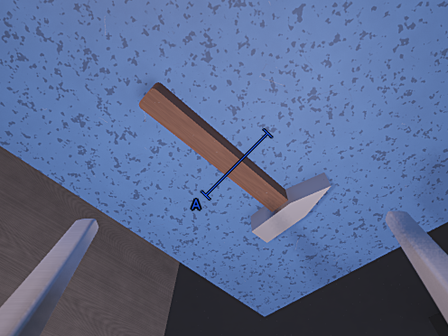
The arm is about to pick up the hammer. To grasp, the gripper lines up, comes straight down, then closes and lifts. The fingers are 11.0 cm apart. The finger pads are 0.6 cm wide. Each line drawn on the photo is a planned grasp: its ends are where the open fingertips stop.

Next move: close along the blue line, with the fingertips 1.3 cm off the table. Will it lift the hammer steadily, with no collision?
No.
